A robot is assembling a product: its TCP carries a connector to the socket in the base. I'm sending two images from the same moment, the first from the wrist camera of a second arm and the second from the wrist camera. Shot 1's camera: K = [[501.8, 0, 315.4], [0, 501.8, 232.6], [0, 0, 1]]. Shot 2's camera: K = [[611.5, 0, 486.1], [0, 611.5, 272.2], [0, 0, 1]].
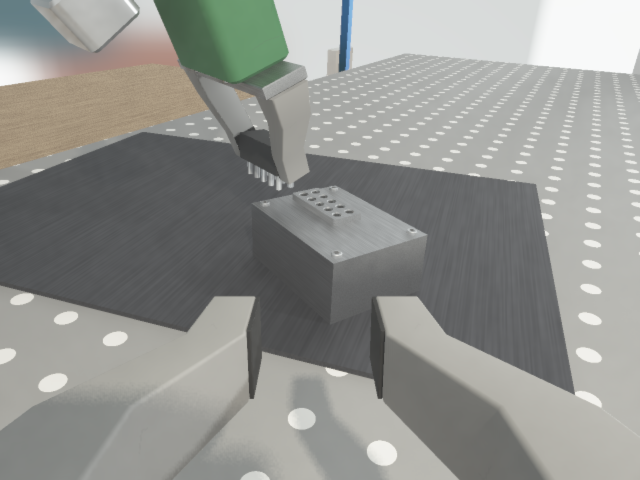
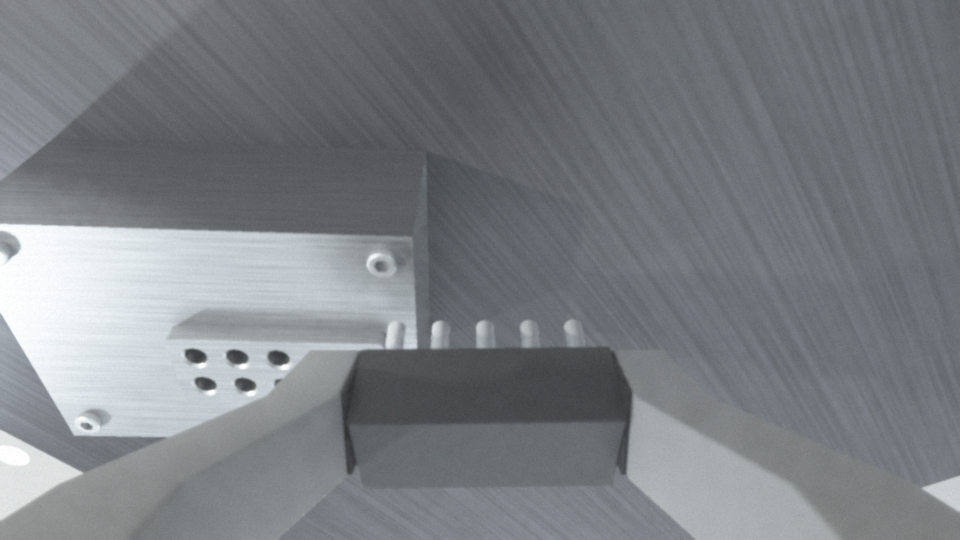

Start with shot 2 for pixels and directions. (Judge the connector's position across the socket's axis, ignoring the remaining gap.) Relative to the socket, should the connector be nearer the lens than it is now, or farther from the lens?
Farther

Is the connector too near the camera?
Yes

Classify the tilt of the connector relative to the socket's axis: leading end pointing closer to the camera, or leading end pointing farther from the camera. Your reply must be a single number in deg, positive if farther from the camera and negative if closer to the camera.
0

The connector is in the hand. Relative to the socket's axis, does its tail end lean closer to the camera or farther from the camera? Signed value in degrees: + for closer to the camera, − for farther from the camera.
0

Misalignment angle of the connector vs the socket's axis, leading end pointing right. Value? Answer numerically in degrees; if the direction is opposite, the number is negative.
-1

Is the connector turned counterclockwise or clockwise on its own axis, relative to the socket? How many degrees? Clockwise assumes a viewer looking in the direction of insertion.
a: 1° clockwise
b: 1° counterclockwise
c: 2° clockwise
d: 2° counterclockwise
d

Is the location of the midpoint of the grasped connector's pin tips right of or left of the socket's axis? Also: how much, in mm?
37 mm right

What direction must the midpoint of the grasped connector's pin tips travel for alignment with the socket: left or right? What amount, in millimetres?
37 mm left

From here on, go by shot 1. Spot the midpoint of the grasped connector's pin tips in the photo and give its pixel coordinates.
[269, 179]

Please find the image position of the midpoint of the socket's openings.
[325, 202]

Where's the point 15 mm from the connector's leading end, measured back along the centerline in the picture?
[269, 155]

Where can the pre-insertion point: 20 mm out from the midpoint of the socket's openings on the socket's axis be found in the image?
[327, 167]

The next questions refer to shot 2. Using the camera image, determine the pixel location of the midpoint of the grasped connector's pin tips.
[485, 342]

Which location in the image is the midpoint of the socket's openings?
[281, 374]

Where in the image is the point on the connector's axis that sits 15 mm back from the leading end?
[486, 406]

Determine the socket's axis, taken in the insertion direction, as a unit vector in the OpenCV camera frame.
[-0.01, -0.61, 0.79]

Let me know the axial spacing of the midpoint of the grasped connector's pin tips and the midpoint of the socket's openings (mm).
2

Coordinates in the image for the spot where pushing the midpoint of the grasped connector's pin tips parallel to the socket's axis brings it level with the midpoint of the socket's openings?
[485, 333]

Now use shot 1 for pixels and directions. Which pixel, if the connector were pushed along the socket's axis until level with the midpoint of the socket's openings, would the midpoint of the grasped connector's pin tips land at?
[269, 183]

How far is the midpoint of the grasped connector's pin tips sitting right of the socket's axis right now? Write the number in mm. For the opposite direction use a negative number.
-32

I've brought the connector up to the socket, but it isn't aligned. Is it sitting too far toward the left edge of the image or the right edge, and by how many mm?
The left edge, 32 mm
